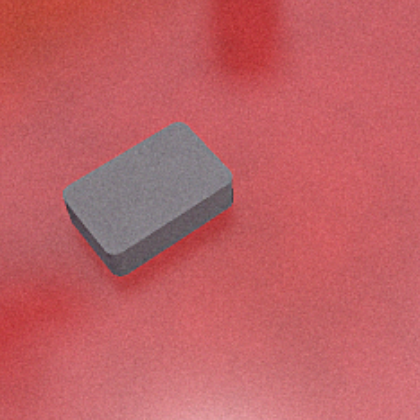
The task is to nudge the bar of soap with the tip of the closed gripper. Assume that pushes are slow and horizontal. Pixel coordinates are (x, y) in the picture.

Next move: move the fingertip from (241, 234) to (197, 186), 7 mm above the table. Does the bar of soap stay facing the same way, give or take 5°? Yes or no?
No
